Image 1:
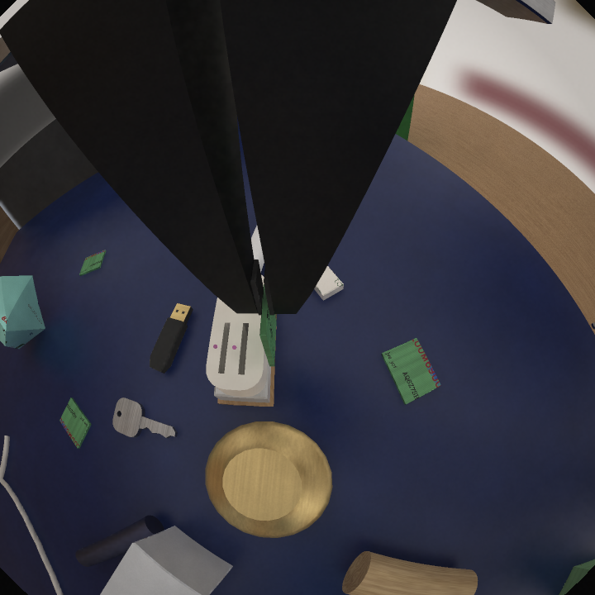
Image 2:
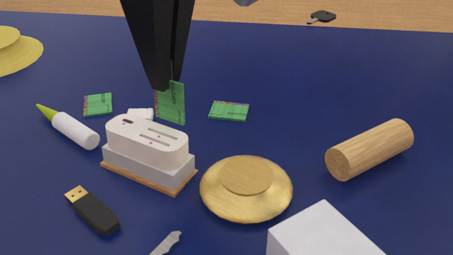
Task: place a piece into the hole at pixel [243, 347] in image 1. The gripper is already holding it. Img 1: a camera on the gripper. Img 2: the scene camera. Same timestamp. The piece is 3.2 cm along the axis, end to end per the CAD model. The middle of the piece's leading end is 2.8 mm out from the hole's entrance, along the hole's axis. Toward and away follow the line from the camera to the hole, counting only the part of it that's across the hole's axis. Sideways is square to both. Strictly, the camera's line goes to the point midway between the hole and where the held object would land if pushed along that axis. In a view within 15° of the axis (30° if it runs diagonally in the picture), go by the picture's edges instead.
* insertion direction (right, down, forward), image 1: [-0.01, 0.55, 0.84]
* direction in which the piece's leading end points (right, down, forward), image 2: [-0.02, 0.84, 0.54]
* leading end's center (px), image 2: [170, 120]
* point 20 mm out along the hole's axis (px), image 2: [161, 108]
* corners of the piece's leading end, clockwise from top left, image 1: [272, 316], [276, 316], [274, 366], [269, 366]
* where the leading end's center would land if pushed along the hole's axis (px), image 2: [170, 123]
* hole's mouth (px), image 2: [162, 133]
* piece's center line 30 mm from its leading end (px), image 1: [266, 304]
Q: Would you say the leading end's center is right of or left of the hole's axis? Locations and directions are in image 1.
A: right
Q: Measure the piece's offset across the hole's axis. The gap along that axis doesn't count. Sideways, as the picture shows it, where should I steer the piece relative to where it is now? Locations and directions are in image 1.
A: Further left
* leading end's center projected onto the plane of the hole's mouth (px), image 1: [273, 342]
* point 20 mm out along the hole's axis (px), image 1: [234, 329]
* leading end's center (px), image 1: [273, 340]
